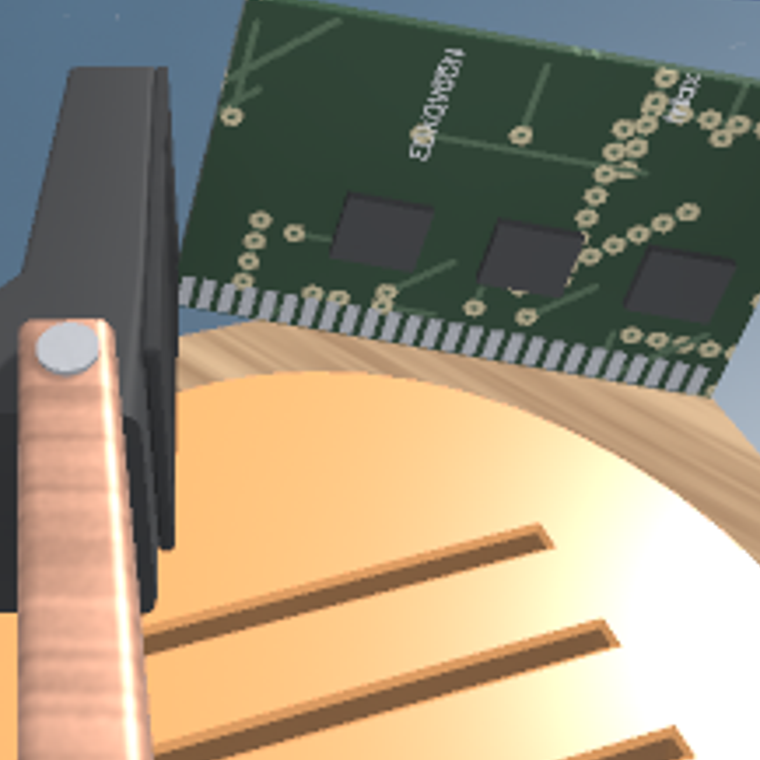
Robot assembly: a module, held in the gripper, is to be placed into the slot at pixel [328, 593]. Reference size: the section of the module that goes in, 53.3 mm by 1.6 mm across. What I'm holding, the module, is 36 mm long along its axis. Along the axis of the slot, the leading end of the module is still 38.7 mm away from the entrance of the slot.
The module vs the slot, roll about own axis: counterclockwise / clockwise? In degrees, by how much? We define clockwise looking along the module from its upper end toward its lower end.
21.5° clockwise
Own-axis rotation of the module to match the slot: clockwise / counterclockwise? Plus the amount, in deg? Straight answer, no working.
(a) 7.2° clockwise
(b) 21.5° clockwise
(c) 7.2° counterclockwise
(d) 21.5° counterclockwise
d
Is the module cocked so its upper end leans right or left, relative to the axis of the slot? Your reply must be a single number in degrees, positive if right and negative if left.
7.0
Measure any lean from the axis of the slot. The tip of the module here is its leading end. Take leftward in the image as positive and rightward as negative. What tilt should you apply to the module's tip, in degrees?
-7.0°
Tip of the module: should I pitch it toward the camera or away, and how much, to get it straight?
Away, 4.0°
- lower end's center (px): (437, 346)
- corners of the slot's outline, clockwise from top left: (93, 645), (536, 528), (547, 544), (100, 664)
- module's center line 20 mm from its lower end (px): (498, 186)
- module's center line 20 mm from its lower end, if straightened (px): (469, 188)
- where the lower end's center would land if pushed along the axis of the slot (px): (386, 599)
